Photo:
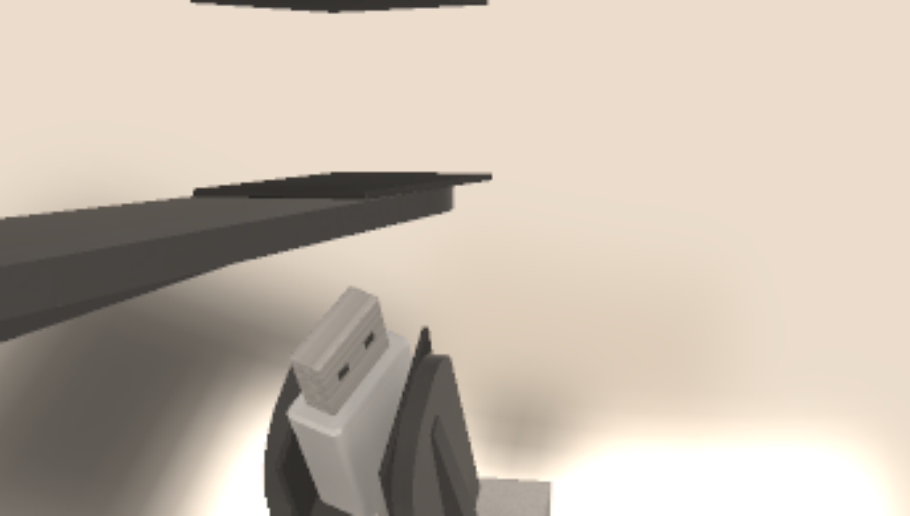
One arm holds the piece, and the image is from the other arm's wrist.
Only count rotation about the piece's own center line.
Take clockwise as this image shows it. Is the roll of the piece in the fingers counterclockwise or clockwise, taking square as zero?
Clockwise
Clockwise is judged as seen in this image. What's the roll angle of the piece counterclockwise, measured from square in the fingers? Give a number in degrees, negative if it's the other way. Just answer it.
-20.2
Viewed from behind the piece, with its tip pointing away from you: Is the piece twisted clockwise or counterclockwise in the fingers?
Counterclockwise
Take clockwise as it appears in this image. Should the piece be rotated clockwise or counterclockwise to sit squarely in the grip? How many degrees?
Counterclockwise, 20.2°
